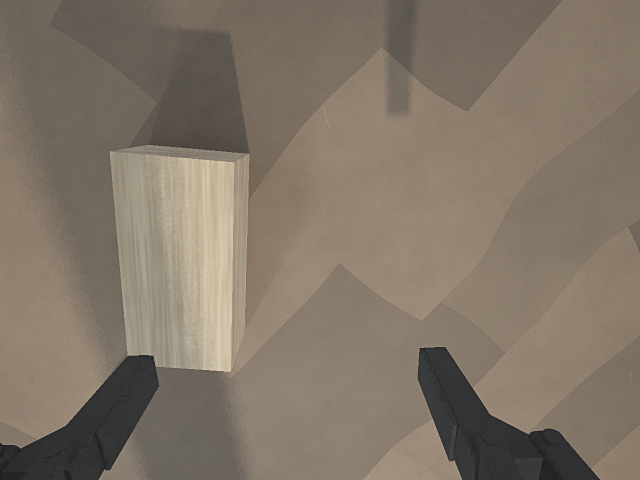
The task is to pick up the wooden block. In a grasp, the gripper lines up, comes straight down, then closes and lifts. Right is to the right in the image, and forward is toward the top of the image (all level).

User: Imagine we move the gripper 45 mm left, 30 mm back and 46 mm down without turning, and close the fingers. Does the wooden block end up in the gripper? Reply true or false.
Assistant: false

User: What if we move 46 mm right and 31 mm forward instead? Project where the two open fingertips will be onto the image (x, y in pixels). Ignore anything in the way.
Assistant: [280, 291] and [562, 283]

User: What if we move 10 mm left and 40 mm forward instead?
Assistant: [109, 266] and [398, 258]

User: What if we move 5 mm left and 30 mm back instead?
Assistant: [154, 435] and [398, 429]
